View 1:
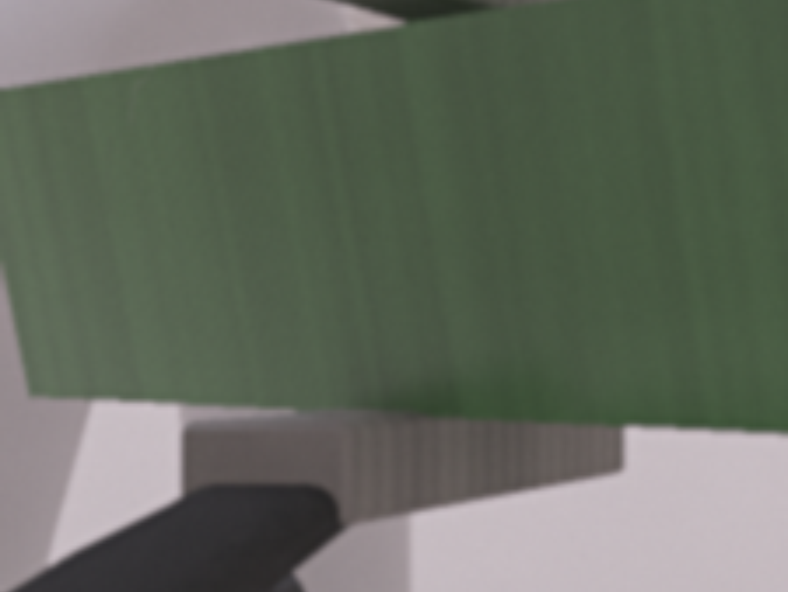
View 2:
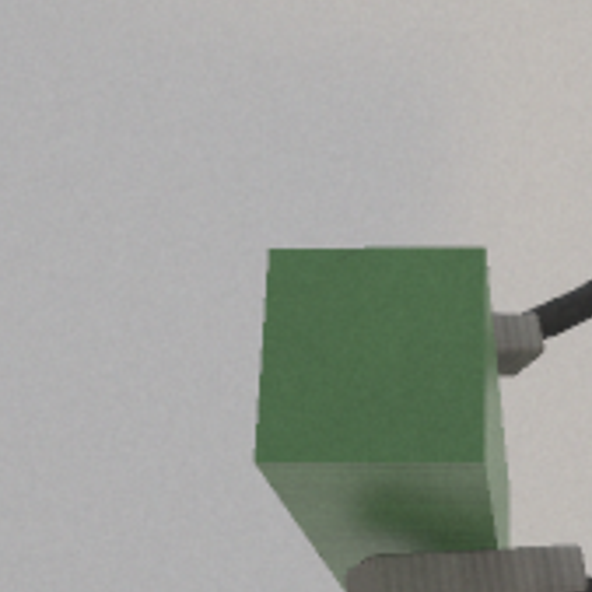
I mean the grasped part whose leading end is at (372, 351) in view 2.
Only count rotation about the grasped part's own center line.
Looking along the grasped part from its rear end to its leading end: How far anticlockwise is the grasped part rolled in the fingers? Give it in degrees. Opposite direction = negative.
9
